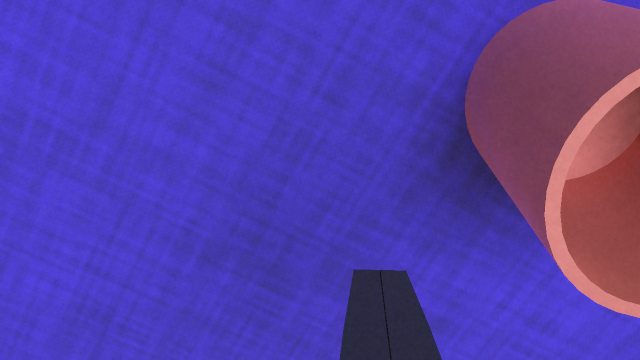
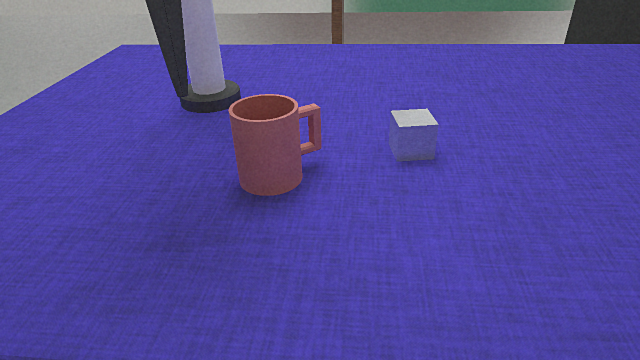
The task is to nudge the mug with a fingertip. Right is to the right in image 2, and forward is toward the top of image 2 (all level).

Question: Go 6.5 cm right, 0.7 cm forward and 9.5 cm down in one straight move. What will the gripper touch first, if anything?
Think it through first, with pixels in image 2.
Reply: Path of the gripper's tip: [182, 94] to [266, 178]
Height above the table: 11.2 cm to 1.7 cm
After 6.6 cm, a finger hits the mug at [236, 117].
Answer: The mug
